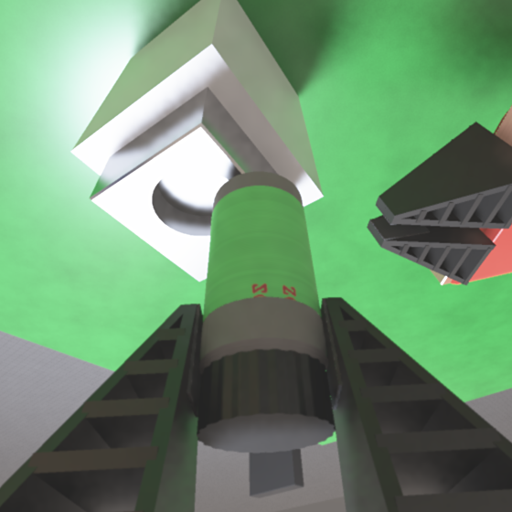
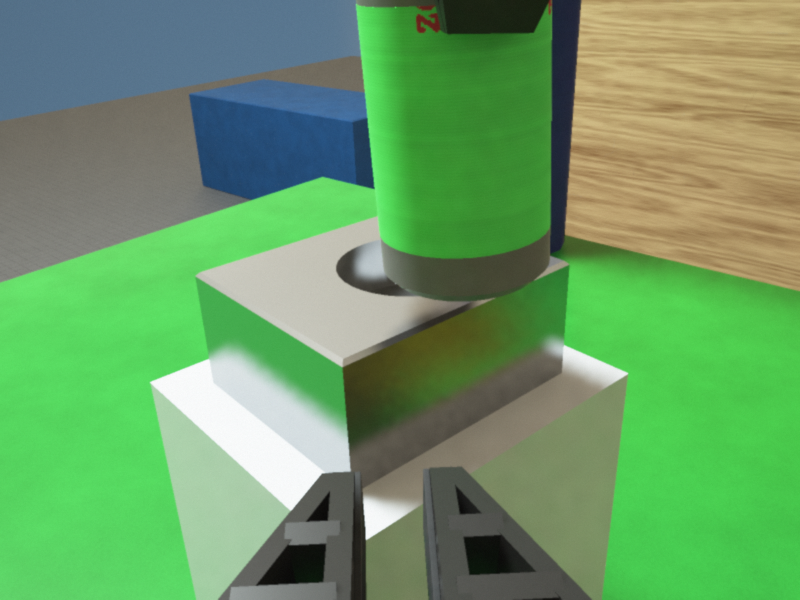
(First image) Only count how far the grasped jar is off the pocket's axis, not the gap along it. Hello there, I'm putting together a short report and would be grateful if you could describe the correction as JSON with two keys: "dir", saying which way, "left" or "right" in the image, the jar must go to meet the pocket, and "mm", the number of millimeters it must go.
{"dir": "left", "mm": 21.3}
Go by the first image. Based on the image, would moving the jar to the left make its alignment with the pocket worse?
No
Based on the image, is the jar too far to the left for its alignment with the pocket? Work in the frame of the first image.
No
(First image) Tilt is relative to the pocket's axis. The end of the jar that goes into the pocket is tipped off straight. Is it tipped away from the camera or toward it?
toward
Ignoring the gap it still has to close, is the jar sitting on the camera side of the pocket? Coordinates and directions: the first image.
Yes
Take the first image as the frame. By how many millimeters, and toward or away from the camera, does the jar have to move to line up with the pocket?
9.3 mm away from the camera.
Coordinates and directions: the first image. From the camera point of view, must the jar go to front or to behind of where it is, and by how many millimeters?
To behind, 9.3 mm
